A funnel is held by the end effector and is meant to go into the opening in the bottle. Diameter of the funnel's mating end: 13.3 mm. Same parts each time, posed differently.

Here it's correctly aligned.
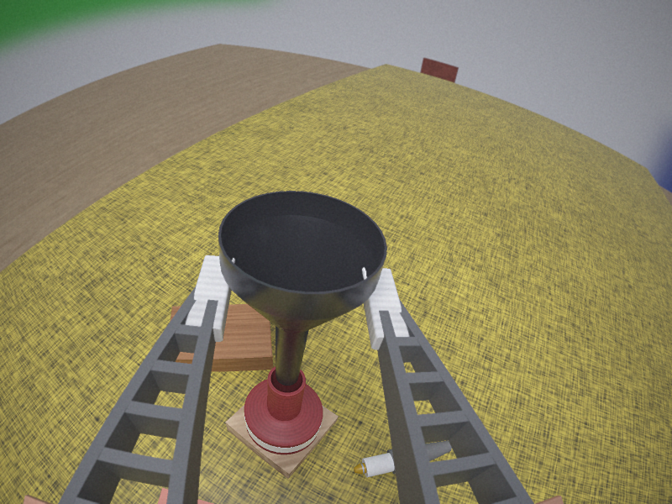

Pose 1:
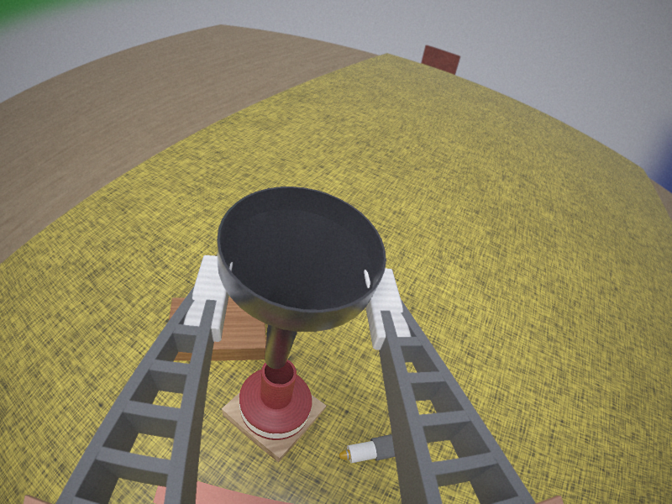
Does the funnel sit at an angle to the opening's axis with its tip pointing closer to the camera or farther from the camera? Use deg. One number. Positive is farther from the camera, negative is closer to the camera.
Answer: 4.9
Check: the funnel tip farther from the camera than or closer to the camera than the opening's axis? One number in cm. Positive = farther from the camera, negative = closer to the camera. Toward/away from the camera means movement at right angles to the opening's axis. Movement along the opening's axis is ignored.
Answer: -0.14
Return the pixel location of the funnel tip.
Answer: [275, 358]
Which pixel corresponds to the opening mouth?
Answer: [279, 371]

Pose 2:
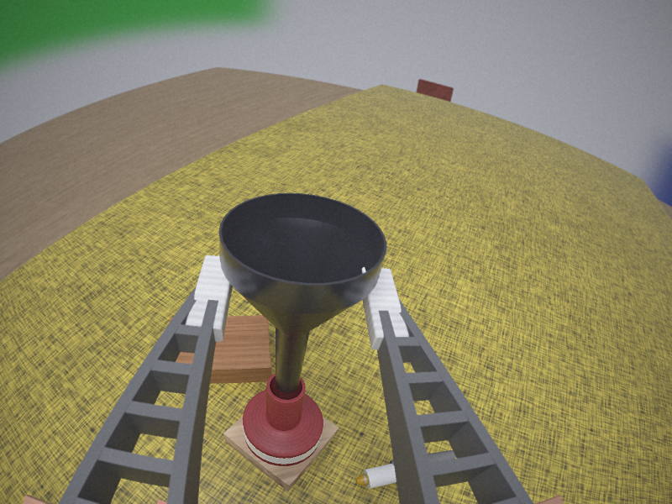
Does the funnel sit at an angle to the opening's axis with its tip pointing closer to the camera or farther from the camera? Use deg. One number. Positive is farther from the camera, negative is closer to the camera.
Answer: 0.0
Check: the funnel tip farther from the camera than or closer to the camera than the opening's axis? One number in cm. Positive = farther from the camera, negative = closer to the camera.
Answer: 0.00
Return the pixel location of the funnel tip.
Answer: [287, 383]
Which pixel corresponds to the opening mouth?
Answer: [286, 385]

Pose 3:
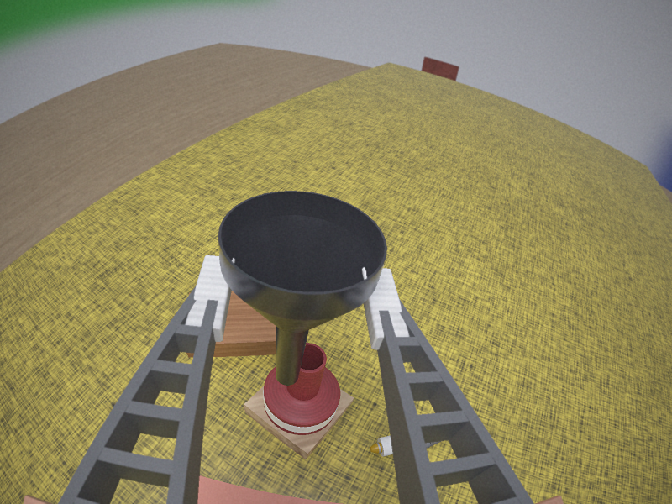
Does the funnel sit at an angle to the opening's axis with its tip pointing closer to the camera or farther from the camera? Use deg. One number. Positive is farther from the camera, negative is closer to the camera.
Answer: 0.0
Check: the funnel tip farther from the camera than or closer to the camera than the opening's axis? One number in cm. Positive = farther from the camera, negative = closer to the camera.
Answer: -1.26
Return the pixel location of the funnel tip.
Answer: [287, 375]
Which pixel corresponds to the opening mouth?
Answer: [308, 357]

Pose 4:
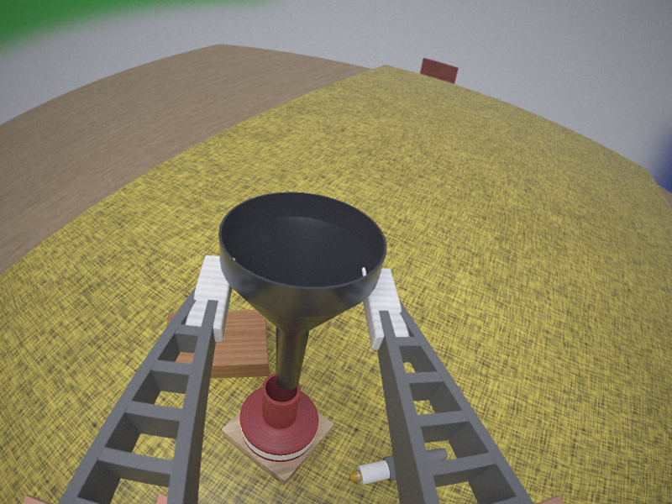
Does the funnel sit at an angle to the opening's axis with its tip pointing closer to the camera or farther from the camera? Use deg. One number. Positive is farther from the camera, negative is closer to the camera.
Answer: -2.1
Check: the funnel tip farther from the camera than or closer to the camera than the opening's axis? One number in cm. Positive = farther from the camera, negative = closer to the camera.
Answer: 0.14
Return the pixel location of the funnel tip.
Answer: [287, 380]
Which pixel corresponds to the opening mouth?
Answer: [281, 388]

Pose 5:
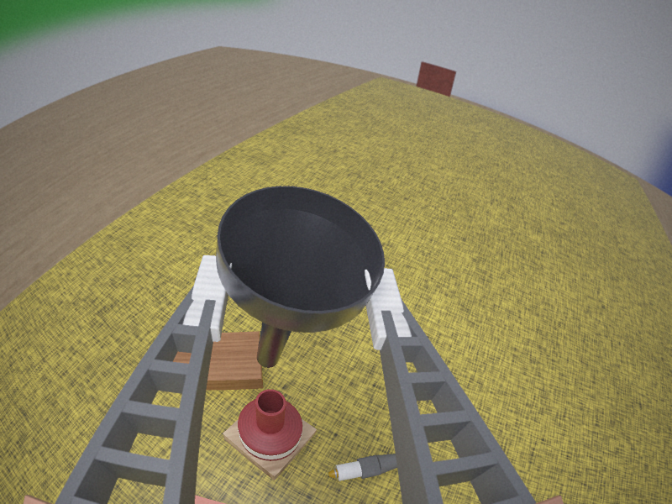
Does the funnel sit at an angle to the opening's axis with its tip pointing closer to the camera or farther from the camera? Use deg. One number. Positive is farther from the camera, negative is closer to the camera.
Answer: 8.5
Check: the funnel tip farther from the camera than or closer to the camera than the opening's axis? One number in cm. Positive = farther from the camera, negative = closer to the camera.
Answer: -0.09
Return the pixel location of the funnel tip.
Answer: [267, 357]
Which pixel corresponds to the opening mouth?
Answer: [270, 402]
